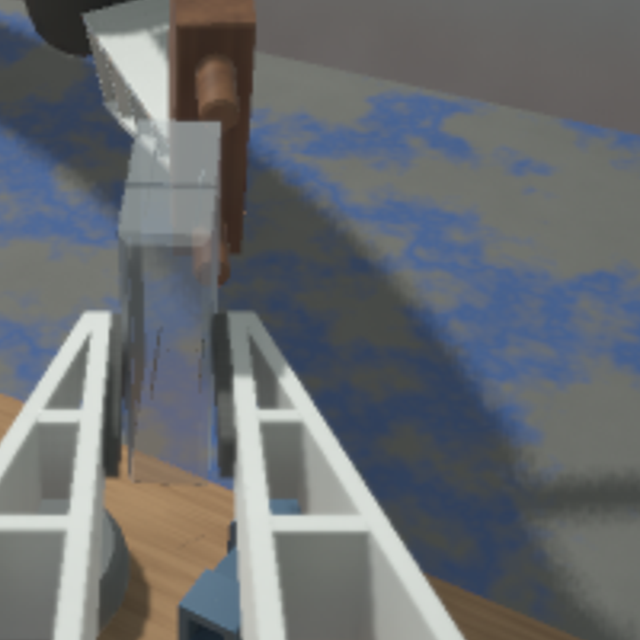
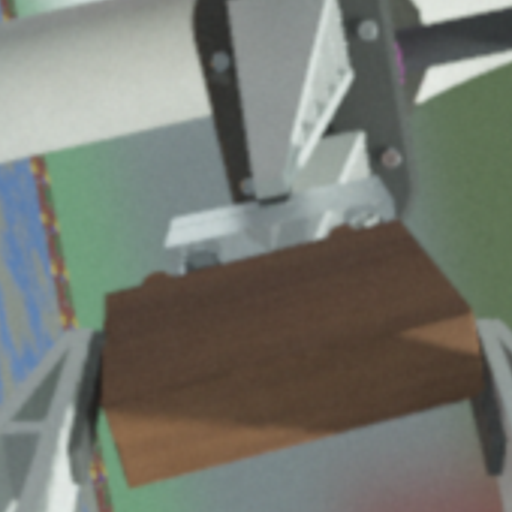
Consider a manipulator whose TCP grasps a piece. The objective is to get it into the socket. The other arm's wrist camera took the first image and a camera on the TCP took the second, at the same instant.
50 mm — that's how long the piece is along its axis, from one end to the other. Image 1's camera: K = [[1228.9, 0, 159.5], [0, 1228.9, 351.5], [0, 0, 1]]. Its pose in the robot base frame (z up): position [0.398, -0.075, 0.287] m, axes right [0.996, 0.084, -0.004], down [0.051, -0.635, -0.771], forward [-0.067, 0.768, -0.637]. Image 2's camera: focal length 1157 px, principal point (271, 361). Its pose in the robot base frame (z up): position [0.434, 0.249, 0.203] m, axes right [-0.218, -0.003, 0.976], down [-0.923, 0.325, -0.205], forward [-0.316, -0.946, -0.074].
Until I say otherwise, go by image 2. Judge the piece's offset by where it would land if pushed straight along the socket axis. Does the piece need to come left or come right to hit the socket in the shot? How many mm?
Right, 6 mm
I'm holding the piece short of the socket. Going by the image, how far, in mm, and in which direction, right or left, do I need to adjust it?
6 mm, right
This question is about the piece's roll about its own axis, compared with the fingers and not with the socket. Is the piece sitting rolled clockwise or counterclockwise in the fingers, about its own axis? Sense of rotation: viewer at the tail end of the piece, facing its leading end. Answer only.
Counterclockwise
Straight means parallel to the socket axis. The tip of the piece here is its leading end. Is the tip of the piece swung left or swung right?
It's swung left.
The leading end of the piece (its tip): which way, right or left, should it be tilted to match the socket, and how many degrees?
Right, 6°
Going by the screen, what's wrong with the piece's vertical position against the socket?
It's high
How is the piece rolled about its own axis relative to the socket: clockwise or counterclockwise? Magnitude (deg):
Counterclockwise, 1 degree
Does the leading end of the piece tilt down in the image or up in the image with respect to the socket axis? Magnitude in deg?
Up, 5 degrees
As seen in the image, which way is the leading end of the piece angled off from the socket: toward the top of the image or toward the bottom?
top
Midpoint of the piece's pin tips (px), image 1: (215, 202)
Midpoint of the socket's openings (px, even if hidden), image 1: (180, 251)
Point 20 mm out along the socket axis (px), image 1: (190, 167)
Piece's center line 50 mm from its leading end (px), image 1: (201, 20)
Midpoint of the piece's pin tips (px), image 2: (250, 263)
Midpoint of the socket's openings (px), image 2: (284, 250)
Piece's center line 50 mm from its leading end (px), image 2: (298, 401)
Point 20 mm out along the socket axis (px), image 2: (289, 280)
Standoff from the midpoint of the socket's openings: 19 mm
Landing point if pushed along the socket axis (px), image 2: (249, 236)
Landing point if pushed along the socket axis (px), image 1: (208, 284)
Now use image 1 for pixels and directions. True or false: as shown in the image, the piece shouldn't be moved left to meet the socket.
False
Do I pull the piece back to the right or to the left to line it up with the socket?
left
